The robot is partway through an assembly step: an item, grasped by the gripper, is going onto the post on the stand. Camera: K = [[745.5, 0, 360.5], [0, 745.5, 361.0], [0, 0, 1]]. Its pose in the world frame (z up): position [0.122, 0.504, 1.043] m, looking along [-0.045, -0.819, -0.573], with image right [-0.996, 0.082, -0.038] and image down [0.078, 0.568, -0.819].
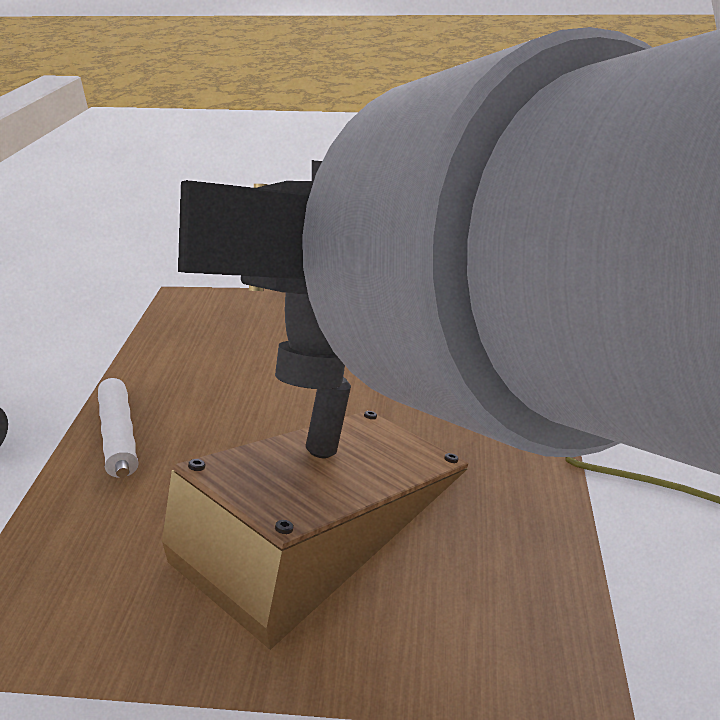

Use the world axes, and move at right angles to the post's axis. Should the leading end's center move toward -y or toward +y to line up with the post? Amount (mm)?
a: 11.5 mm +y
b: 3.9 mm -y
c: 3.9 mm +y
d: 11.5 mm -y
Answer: d

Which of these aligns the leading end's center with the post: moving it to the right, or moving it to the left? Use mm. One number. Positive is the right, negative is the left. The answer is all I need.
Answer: 9.7

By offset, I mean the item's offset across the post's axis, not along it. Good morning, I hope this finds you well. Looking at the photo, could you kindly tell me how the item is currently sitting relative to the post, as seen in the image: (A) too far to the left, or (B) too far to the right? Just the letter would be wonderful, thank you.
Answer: A

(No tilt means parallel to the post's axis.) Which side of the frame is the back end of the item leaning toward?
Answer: Left

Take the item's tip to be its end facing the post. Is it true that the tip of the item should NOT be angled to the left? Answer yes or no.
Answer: no

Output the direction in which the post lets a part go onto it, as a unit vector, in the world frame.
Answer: [0.26, 0.25, -0.93]

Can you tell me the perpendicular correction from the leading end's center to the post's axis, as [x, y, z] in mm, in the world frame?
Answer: [-10.5, -11.5, -6.0]

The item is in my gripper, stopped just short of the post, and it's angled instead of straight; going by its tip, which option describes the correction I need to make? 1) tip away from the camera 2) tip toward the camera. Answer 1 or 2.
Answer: 1

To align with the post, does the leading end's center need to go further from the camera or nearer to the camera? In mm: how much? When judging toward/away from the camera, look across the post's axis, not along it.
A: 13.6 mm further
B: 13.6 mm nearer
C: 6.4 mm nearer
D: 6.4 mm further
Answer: A
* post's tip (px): (335, 378)
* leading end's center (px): (308, 379)
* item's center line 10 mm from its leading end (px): (312, 352)
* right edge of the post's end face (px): (346, 380)
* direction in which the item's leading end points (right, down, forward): [-0.14, 0.96, 0.23]
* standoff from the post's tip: 2.7 mm
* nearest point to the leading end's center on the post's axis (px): (337, 371)
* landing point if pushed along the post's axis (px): (307, 386)
